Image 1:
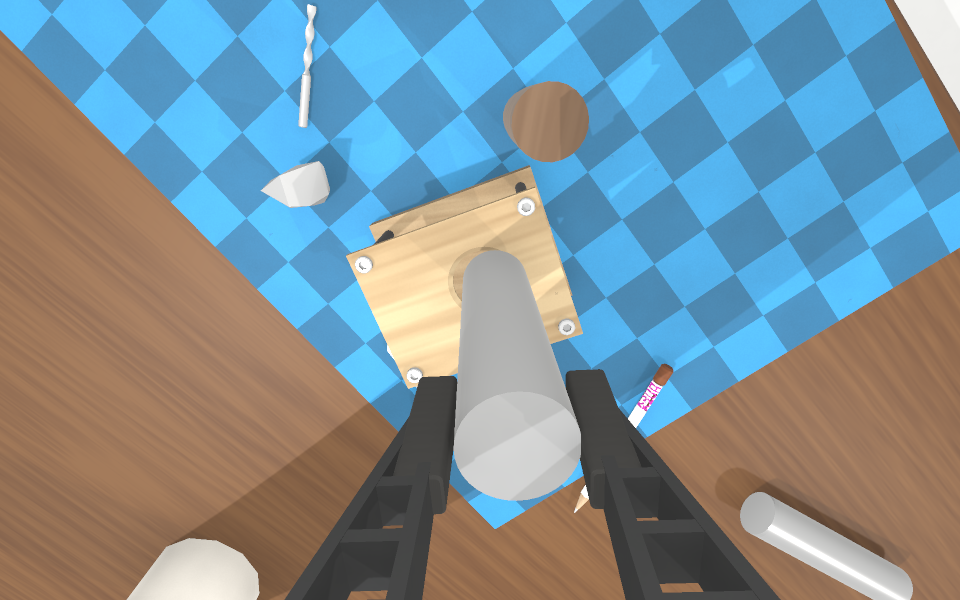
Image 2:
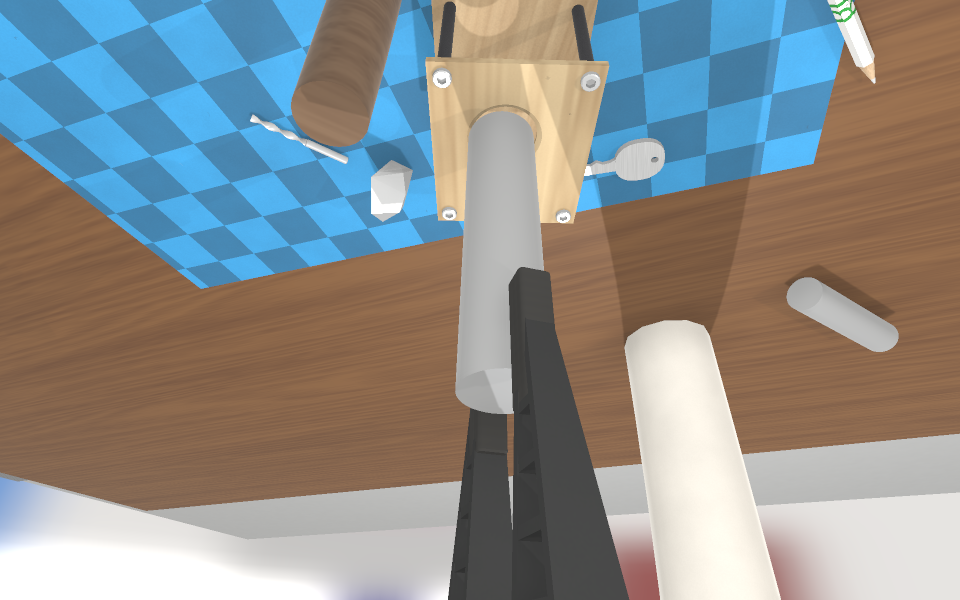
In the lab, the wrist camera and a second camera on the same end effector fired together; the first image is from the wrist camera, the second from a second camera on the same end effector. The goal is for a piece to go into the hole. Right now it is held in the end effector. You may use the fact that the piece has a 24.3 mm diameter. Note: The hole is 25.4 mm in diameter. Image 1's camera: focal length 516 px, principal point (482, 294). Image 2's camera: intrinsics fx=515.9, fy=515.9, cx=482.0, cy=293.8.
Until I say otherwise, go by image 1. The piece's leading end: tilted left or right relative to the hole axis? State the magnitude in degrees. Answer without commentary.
Left, 3°
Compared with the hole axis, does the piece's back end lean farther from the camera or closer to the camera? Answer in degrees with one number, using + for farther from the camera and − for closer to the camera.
-1
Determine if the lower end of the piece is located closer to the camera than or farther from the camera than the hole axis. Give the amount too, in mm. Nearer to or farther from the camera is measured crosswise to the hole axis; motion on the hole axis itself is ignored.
Closer, 3.4 mm
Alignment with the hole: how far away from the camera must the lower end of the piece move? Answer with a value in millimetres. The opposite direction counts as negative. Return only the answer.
3.4
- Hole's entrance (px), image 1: (484, 282)
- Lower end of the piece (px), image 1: (494, 281)
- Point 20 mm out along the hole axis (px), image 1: (483, 300)
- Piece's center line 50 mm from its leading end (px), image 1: (502, 334)
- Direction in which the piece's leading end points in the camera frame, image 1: [-0.02, -0.33, 0.94]
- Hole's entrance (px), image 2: (504, 137)
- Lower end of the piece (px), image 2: (501, 140)
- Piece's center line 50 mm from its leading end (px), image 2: (502, 236)
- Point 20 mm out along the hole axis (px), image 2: (504, 172)
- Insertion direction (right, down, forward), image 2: [0.02, -0.82, 0.58]
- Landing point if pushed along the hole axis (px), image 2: (500, 126)
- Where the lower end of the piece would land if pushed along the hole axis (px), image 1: (495, 274)
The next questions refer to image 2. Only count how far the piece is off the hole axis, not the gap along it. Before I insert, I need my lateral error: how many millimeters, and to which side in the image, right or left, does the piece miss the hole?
1.3 mm, left
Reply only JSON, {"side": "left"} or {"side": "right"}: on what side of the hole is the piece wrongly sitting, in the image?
{"side": "left"}
